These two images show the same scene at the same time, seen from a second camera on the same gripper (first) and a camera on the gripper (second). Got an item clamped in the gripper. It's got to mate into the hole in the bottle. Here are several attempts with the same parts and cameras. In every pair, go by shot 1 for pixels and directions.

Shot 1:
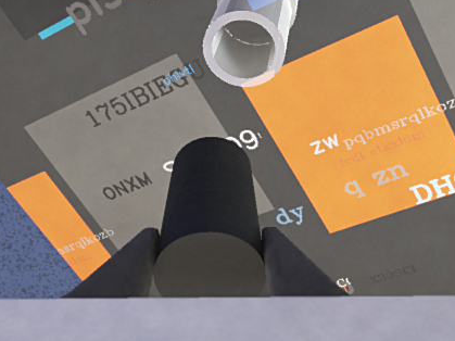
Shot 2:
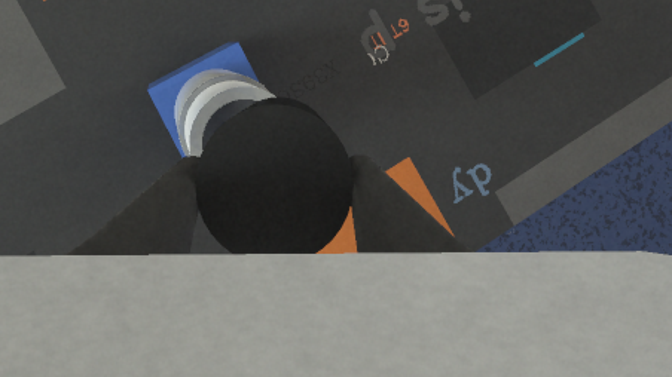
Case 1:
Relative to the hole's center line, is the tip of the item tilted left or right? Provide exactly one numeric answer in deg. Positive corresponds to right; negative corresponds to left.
-9

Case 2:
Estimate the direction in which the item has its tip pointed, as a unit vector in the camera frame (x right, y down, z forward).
[0.00, -0.46, 0.89]

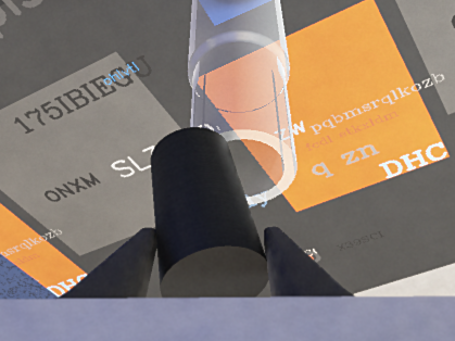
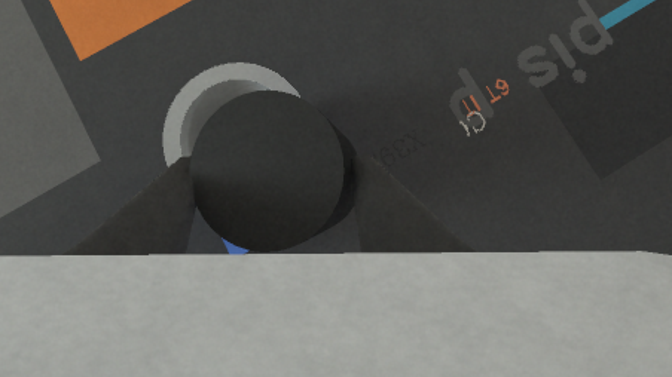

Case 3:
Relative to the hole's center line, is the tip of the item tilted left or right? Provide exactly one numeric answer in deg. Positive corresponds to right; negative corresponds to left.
-10

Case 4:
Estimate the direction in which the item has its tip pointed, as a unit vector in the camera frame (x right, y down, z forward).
[-0.18, -0.60, 0.78]

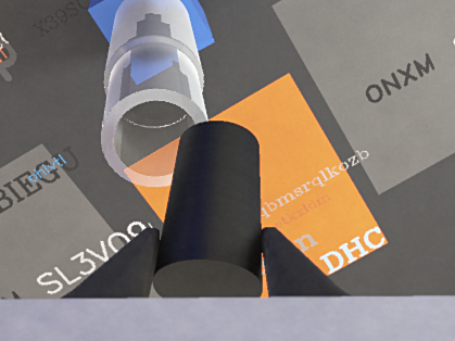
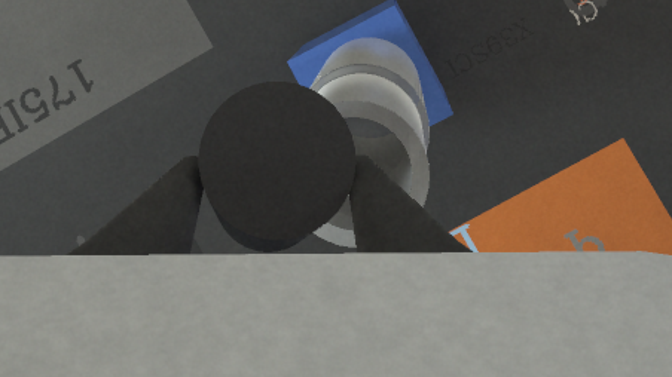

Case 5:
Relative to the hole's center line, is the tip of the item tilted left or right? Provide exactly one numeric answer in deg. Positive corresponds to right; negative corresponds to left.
12

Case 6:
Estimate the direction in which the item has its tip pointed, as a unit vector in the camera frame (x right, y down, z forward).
[0.06, -0.71, 0.70]

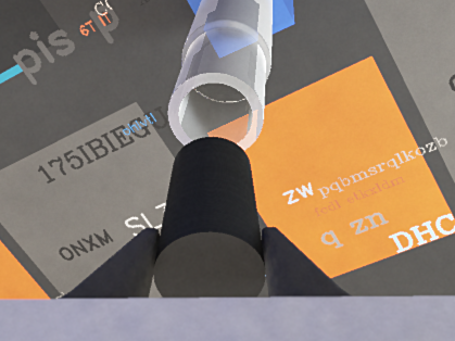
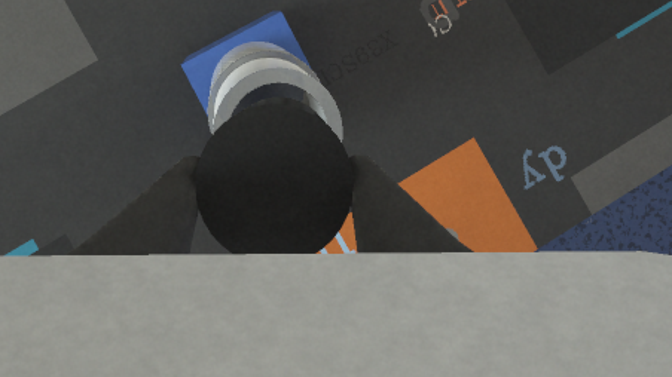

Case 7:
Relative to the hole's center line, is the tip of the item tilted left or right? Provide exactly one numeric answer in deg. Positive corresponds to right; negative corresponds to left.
-5

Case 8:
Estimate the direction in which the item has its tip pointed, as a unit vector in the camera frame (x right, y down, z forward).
[0.00, -0.46, 0.89]
